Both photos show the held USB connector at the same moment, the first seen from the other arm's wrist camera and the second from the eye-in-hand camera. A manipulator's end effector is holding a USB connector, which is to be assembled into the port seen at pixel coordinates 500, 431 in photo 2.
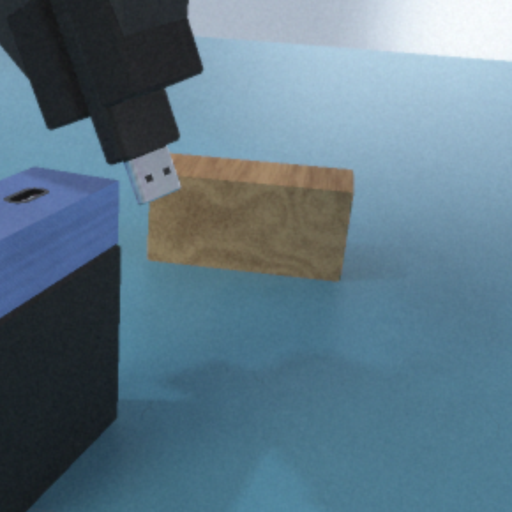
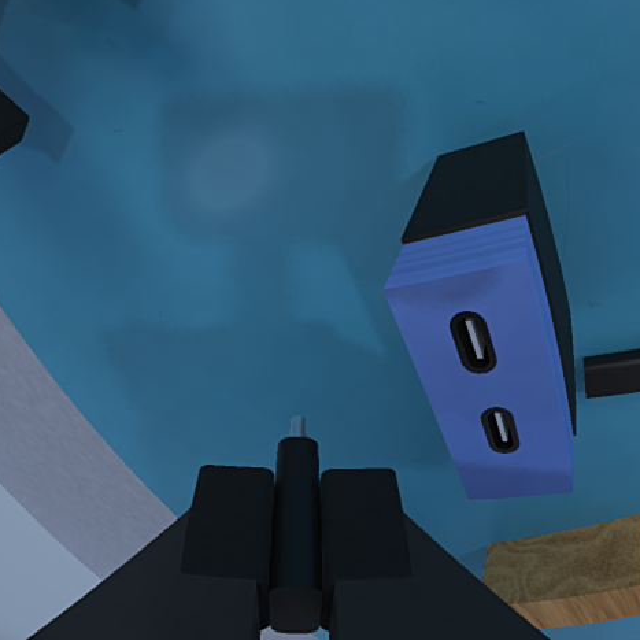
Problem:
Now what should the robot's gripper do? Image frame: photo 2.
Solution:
Swing the USB connector's back end 21 deg left and 12 deg away from the camera, pivoting on its tip. Twist it 25 deg counterclockwise, as seen from its back end. Move the USB connector 30.2 mm right and 7.4 mm toward the camera. Then push it straight in.
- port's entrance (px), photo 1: (26, 195)
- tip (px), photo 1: (160, 196)
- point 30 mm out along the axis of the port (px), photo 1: (21, 13)
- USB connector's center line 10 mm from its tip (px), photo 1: (138, 133)
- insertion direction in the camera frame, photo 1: [-0.04, 0.88, 0.47]
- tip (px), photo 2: (298, 433)
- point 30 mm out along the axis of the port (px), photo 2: (465, 613)
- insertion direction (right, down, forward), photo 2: [0.38, -0.45, 0.81]
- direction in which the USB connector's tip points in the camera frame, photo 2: [0.01, -0.33, 0.94]
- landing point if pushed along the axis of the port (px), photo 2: (313, 406)
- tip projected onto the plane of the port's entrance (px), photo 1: (158, 237)
